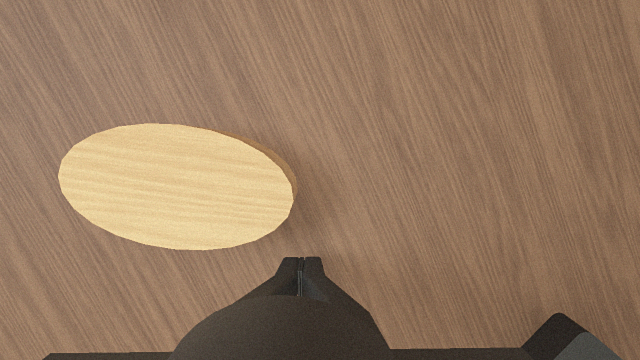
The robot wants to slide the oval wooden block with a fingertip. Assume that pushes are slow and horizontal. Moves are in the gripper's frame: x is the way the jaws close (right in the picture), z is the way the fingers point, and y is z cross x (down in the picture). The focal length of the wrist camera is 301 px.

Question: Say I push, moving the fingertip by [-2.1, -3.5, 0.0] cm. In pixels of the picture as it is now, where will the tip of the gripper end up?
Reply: [261, 206]

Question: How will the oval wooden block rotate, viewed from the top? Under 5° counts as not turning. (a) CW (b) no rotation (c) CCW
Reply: c

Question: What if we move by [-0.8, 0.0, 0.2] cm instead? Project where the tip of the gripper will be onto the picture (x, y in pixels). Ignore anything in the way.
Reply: [288, 266]

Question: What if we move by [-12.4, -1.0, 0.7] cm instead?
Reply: [82, 248]

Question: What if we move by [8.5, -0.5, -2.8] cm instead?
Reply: [489, 282]
